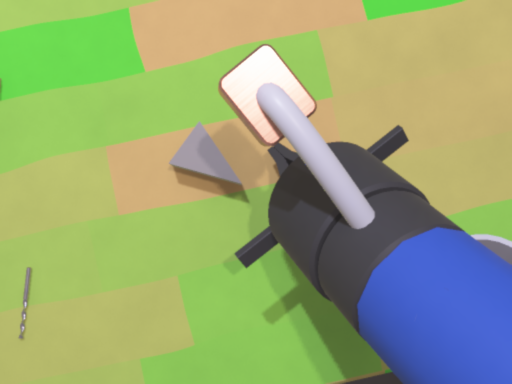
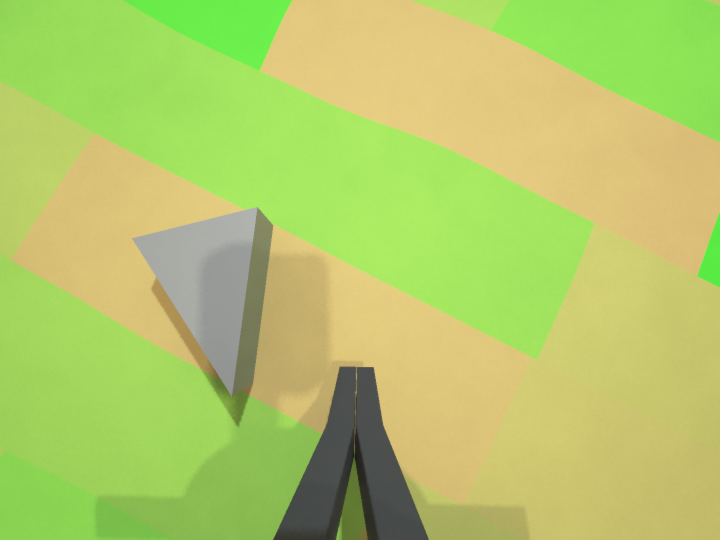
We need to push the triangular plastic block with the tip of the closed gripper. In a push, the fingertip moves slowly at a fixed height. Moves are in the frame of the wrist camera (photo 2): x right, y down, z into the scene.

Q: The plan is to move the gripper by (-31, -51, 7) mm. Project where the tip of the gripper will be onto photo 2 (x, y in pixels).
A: (259, 217)

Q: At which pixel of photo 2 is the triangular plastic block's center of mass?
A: (220, 282)

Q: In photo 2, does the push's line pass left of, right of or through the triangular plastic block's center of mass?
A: Right of it

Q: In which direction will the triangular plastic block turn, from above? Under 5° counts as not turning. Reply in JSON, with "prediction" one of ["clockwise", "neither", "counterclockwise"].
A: {"prediction": "counterclockwise"}
